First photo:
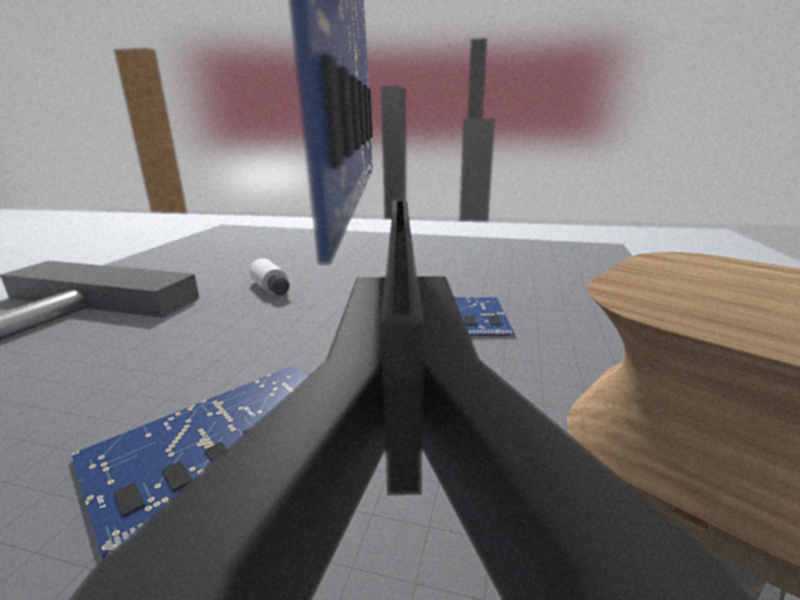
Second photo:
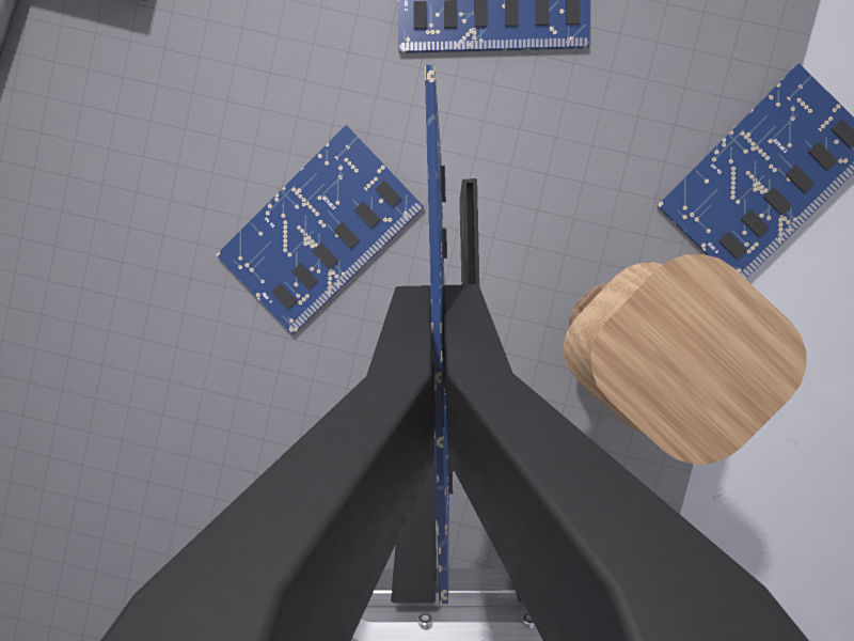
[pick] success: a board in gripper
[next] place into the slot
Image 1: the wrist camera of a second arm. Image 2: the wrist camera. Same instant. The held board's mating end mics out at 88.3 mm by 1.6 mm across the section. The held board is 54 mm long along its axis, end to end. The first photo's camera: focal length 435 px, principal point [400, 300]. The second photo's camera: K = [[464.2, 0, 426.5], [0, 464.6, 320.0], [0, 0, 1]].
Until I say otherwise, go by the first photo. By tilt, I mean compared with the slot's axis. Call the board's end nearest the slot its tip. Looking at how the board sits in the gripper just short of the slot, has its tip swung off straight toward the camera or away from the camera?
Its tip has swung 2.5° away from the camera.
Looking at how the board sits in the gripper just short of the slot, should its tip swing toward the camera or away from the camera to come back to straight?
Its tip should swing 2.5° toward the camera.
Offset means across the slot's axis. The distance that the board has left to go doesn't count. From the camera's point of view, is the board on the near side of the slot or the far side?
The far side.
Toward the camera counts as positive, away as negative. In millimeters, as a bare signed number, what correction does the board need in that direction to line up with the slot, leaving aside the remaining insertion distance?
4.9
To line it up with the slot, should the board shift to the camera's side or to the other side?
the camera's side
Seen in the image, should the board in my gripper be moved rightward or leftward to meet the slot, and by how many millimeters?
Rightward, 8.6 mm
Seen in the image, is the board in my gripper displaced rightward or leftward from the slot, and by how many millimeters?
Leftward, 8.6 mm
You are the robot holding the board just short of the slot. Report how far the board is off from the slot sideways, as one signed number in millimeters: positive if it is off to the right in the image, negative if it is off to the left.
-8.6 mm
